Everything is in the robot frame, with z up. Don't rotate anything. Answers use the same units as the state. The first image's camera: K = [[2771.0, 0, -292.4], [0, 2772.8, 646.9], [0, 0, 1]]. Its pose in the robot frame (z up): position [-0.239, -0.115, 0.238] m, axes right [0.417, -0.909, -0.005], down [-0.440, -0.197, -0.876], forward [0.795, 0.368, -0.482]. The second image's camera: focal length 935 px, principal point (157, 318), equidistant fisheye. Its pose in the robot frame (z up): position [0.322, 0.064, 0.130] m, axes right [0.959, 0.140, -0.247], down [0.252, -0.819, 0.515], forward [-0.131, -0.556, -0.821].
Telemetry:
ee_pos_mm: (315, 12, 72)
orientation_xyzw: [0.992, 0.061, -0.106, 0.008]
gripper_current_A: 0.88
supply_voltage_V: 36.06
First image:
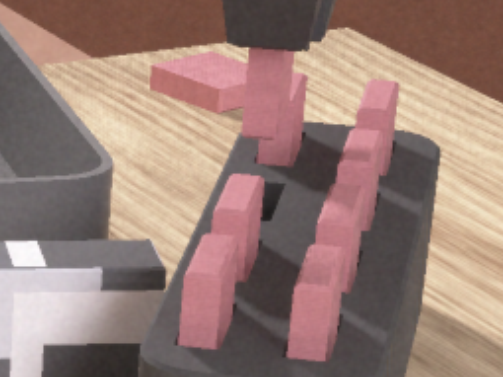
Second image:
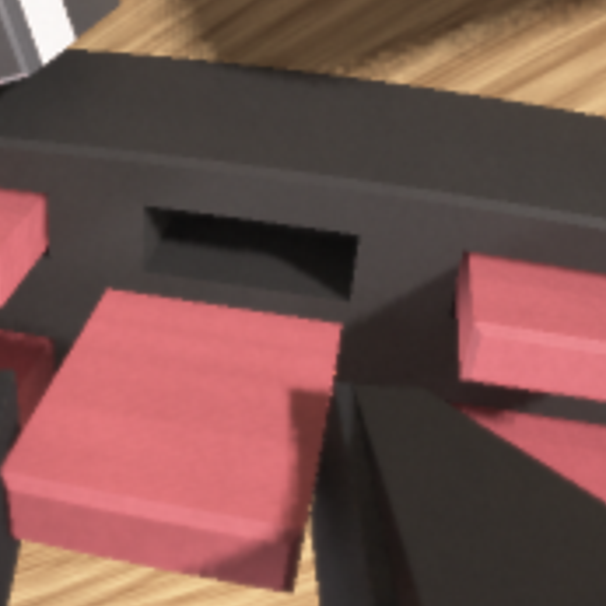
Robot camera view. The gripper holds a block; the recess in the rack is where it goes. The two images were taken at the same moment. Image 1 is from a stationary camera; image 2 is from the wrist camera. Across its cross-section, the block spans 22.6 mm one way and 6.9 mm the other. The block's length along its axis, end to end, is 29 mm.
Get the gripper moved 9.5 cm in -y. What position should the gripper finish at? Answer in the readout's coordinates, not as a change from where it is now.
(315, -83, 72)

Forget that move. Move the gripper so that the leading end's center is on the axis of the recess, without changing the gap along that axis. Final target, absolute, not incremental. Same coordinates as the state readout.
(315, 12, 72)
